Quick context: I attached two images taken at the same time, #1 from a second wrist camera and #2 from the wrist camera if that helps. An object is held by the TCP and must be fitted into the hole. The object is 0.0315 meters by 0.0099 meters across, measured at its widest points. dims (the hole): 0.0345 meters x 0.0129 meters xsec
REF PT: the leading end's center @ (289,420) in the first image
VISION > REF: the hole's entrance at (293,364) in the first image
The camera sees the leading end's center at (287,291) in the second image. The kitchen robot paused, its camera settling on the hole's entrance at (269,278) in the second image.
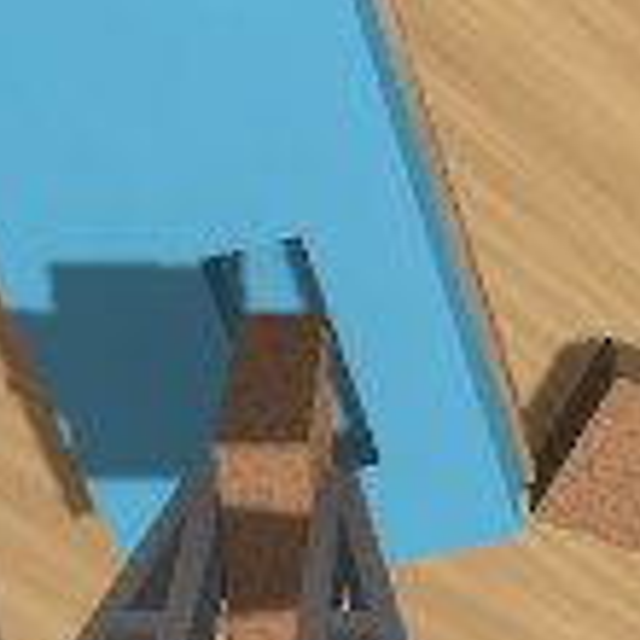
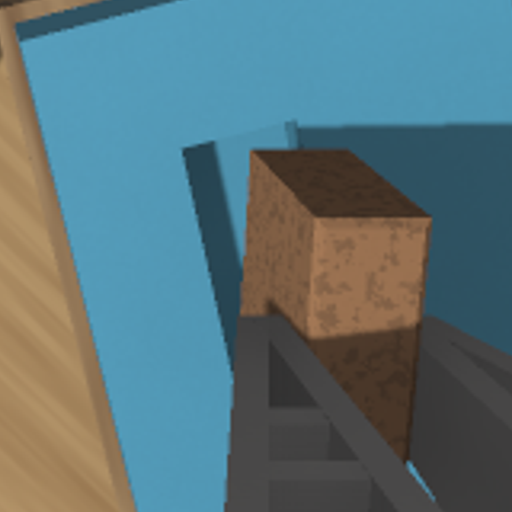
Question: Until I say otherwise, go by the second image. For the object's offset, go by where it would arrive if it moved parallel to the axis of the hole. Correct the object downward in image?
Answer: Yes
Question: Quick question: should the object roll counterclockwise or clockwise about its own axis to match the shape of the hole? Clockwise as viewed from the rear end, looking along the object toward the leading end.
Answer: Counterclockwise
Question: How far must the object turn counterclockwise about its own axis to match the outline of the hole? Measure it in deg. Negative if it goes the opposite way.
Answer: 15
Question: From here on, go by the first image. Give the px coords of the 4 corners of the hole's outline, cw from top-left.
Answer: (198,259), (301,235), (382,463), (285,484)
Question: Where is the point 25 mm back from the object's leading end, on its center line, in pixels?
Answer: (268,557)
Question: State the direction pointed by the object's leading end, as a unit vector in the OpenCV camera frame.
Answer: [0.00, -0.46, 0.89]
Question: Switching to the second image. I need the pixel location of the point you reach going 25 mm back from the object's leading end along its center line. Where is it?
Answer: (354,383)
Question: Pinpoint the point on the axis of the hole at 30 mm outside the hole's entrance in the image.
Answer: (343,381)
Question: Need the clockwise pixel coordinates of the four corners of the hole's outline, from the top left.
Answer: (181,148), (296,119), (353,400), (243,427)
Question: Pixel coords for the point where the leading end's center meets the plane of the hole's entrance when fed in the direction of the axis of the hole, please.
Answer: (266,263)
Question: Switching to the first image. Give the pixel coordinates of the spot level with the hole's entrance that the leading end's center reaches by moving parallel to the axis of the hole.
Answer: (296,376)
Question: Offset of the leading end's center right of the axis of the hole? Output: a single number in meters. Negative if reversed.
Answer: 0.0007
